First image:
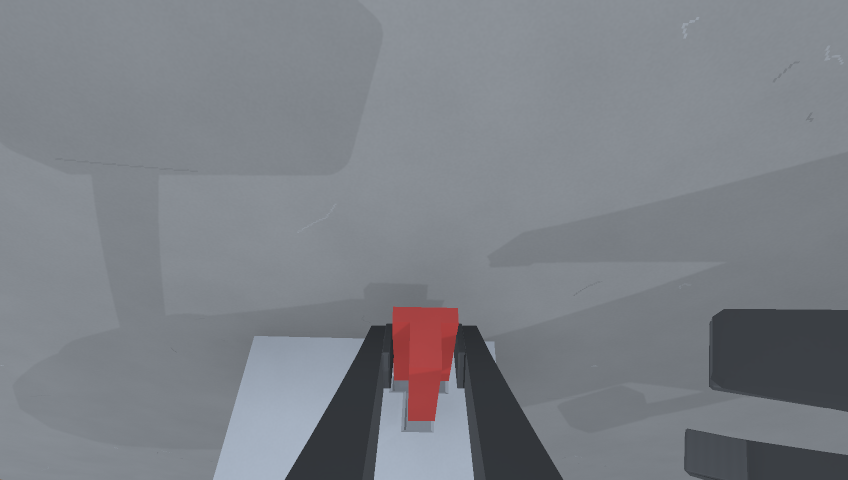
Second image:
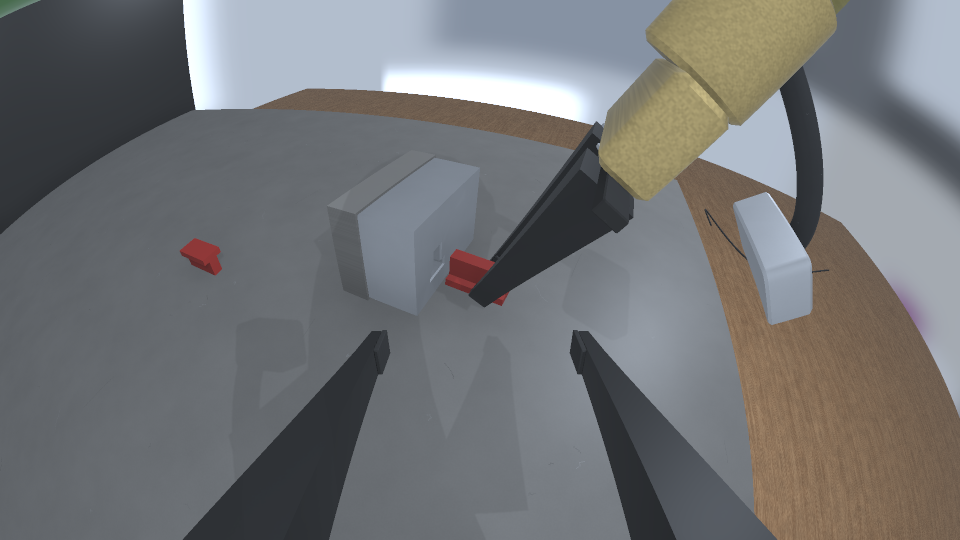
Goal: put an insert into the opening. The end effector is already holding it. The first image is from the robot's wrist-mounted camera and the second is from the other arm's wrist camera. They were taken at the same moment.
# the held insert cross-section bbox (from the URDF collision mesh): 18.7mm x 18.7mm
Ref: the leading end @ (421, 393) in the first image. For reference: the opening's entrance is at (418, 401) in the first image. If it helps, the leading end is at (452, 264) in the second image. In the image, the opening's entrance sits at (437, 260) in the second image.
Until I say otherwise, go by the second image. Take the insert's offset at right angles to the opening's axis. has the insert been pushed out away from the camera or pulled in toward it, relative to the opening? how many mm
pulled in toward the camera, 2 mm

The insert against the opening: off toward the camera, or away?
toward the camera

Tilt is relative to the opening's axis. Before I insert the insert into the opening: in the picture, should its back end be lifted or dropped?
Lifted

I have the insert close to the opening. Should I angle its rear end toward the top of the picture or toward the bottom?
Top
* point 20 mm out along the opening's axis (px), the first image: (417, 377)
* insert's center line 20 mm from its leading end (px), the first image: (423, 365)
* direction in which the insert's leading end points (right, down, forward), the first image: [-0.04, 0.66, 0.75]
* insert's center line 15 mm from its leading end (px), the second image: (474, 272)
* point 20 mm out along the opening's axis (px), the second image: (466, 269)
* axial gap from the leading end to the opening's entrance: 11 mm
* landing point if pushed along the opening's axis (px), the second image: (436, 259)
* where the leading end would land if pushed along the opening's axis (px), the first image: (421, 405)
